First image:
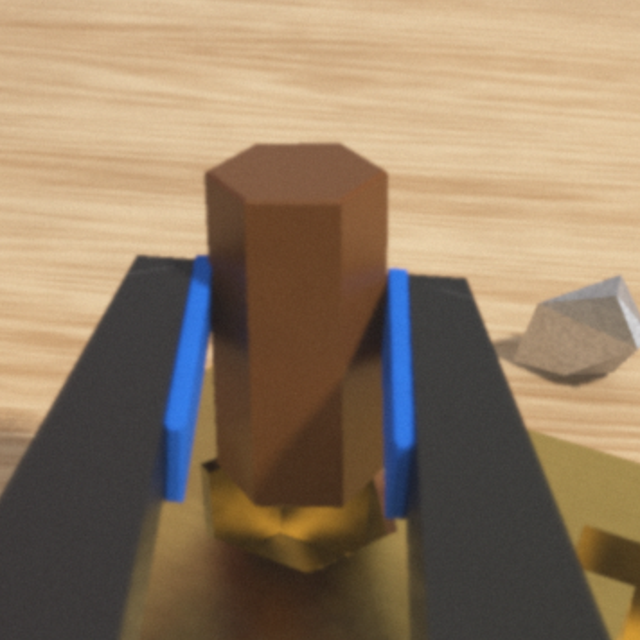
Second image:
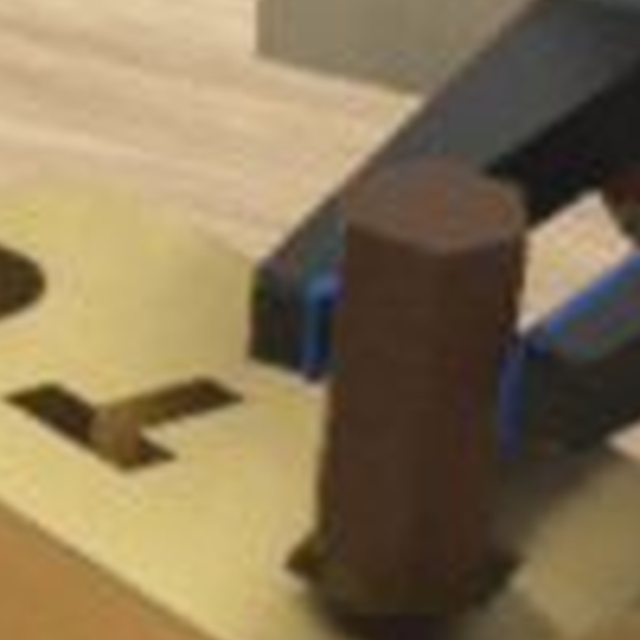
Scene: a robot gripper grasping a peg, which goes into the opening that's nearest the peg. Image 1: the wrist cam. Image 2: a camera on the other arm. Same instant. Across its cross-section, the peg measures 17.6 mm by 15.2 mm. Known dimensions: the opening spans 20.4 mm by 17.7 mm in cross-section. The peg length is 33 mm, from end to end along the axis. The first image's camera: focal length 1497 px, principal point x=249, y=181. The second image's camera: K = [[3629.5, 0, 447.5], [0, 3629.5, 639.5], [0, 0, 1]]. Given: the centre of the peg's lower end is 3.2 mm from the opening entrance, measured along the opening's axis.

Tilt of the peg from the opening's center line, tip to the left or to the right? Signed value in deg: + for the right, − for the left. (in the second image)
-2
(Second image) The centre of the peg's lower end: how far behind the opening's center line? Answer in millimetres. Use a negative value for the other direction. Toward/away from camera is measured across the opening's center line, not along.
-1
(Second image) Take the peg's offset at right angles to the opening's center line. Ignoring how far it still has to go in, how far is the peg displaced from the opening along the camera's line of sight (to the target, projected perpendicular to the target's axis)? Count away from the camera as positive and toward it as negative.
-1 mm
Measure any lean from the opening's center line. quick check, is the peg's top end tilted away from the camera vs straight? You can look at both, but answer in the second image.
no
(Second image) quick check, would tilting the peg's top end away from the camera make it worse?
no
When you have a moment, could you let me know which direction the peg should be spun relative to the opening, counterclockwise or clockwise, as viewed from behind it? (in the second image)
Clockwise
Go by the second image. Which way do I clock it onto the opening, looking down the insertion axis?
Clockwise
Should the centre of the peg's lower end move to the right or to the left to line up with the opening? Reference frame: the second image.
Right
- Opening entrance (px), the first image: x=296, y=496
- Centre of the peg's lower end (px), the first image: x=301, y=466
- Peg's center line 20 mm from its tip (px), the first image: x=298, y=294
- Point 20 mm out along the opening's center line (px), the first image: x=308, y=338
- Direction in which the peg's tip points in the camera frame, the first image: [0.03, 0.93, 0.38]
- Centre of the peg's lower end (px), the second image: x=398, y=533
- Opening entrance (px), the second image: x=404, y=562
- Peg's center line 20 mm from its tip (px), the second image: x=421, y=341
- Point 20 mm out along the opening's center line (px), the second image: x=421, y=358
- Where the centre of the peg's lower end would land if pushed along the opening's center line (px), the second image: x=396, y=566
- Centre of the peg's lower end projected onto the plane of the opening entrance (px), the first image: x=299, y=491
